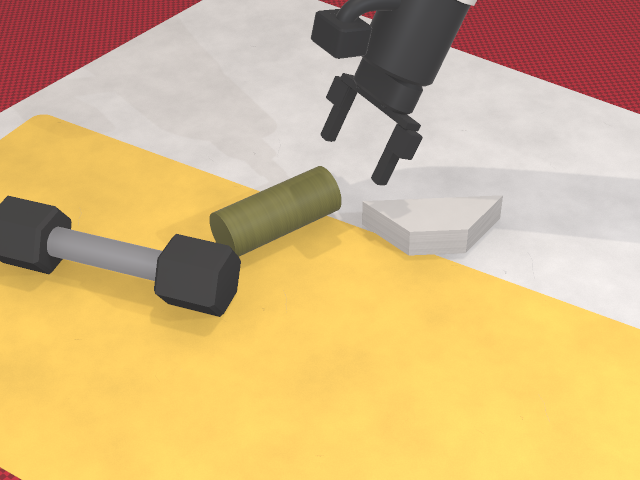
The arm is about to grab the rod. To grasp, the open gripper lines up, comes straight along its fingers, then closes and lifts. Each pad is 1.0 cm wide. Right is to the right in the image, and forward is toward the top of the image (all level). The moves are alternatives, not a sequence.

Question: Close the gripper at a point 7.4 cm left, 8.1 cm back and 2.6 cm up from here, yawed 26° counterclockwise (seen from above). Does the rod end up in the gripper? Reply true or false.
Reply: false

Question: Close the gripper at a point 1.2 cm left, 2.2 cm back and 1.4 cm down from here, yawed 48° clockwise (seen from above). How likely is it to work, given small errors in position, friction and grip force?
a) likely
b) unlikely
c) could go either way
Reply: b

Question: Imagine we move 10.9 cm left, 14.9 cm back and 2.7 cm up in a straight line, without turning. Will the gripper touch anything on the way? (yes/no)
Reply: no

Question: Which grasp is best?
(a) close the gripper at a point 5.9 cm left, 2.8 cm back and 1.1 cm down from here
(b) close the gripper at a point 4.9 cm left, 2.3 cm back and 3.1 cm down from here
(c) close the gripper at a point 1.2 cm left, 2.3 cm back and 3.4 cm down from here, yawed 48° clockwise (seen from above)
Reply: (b)

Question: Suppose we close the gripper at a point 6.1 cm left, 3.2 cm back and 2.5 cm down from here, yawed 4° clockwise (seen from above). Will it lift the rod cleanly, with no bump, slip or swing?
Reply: Yes.

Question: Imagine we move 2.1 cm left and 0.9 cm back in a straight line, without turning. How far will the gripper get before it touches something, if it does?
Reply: All the way

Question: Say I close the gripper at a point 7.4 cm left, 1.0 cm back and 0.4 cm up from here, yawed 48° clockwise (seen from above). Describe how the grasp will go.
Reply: The fingers miss it, and close on air.

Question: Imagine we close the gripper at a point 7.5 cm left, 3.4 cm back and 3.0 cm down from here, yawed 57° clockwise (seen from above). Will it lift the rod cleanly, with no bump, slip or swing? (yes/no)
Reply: no

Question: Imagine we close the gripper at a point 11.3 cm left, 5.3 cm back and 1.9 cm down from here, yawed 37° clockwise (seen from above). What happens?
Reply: A finger hits the dumbbell on the way in.
